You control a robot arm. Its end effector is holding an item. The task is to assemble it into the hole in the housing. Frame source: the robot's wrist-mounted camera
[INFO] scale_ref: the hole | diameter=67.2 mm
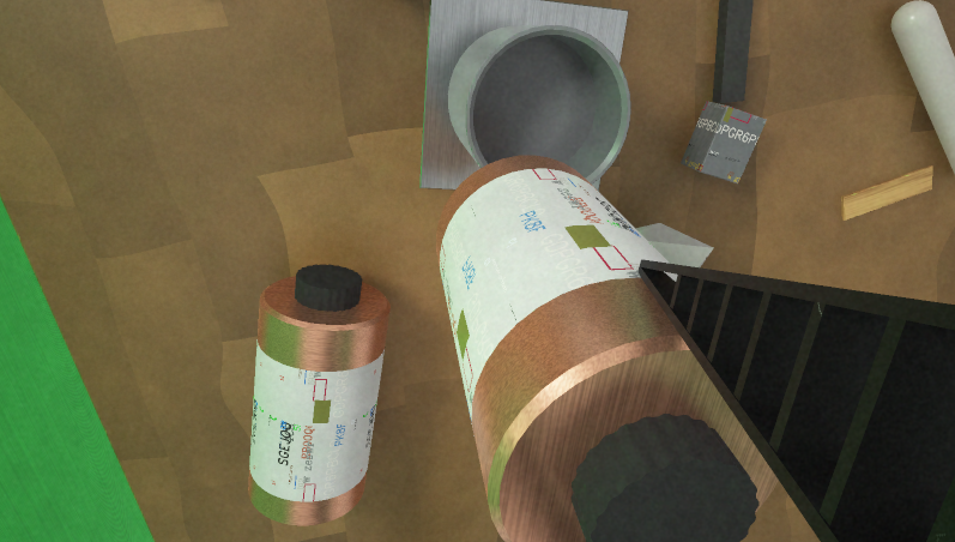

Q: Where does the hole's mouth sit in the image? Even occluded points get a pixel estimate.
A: (550, 117)
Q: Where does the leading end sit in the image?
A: (520, 237)
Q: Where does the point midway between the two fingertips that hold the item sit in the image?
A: (615, 410)
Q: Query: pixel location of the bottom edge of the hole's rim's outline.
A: (547, 192)
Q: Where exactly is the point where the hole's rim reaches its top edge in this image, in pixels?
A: (552, 34)
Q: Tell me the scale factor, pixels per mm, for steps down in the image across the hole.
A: 2.4
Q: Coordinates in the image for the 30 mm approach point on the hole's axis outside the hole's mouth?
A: (570, 128)
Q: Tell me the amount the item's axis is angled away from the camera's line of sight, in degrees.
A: 27
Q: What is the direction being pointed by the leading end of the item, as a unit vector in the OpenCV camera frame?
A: [-0.18, -0.44, 0.88]
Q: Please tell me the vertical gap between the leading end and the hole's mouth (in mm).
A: 45
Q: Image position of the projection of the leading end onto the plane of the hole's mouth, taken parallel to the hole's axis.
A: (498, 205)
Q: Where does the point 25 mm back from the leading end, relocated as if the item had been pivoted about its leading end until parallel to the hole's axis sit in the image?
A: (537, 260)
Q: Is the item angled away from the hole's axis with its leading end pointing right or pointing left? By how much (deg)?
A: 1 degree right
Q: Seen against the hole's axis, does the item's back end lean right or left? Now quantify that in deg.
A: 1 degree left
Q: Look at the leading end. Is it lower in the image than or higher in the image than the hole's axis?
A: lower
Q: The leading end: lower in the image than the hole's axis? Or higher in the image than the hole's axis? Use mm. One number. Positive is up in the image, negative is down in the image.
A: -38
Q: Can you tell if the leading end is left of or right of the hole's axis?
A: left
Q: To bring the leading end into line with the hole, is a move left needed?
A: no
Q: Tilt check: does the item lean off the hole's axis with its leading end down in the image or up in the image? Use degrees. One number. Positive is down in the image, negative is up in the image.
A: -4
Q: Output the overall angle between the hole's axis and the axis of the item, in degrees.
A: 4
